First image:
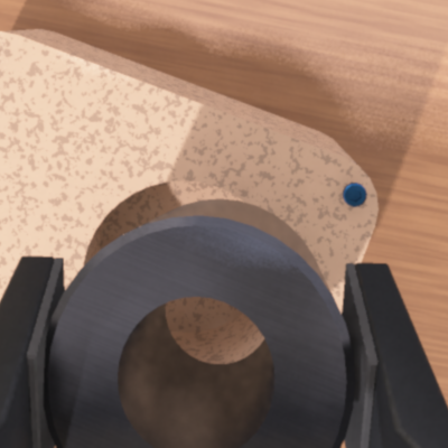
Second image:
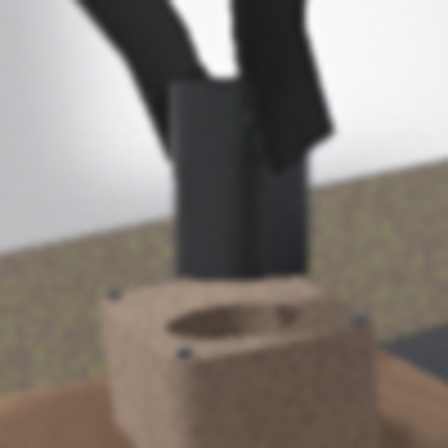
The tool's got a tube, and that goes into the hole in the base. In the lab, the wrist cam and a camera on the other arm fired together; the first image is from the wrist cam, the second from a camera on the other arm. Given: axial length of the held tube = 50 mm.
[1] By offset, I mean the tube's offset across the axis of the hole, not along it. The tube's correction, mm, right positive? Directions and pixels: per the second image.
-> -3 mm
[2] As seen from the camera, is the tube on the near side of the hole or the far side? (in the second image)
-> near
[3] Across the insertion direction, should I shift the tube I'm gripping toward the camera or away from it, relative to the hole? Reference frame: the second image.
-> I should shift it away from the camera.
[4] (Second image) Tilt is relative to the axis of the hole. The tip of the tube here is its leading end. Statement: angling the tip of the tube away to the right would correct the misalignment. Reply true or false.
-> true
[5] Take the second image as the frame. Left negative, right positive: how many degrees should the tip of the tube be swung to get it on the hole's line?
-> 5°
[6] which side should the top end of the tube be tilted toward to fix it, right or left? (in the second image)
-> left
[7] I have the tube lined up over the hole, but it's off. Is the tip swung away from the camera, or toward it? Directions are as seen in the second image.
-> Toward the camera.
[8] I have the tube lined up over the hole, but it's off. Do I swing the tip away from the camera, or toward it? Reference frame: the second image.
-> Away from the camera.
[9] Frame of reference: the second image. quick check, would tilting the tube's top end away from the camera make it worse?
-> yes
